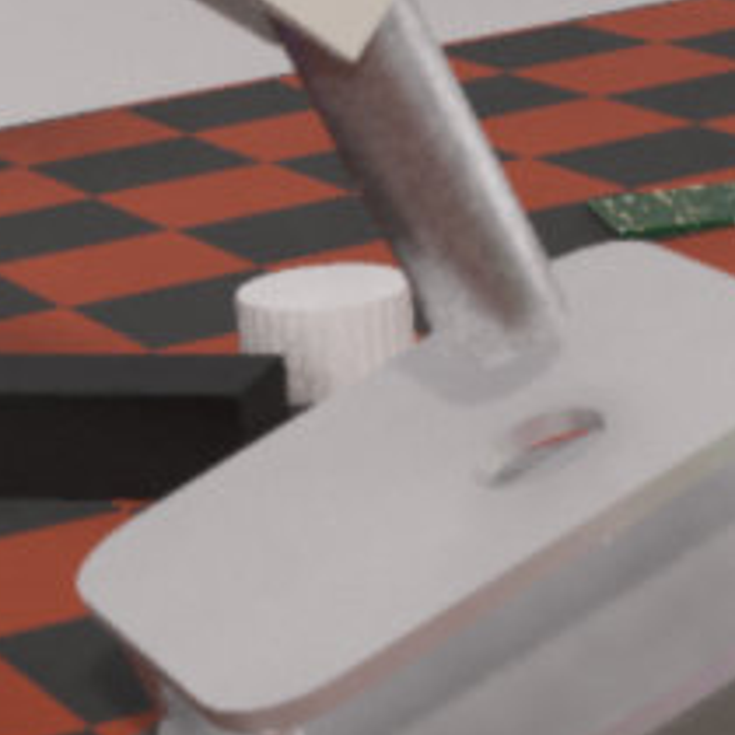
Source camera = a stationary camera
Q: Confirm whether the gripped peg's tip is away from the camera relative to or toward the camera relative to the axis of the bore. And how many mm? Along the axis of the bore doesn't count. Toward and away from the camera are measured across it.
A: Away, 16.1 mm

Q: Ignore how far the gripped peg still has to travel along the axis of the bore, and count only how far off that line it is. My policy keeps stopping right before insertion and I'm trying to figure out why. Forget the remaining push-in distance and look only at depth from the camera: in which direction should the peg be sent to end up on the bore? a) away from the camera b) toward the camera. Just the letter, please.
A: b

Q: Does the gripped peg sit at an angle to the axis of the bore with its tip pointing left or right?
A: Right
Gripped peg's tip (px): [509, 332]
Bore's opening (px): [538, 447]
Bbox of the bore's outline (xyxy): [472, 406, 605, 488]
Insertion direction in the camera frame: [0.45, 0.79, 0.41]
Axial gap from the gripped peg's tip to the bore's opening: 9.4 mm
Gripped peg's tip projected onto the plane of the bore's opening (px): [536, 391]
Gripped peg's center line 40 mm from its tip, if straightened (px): [387, 67]
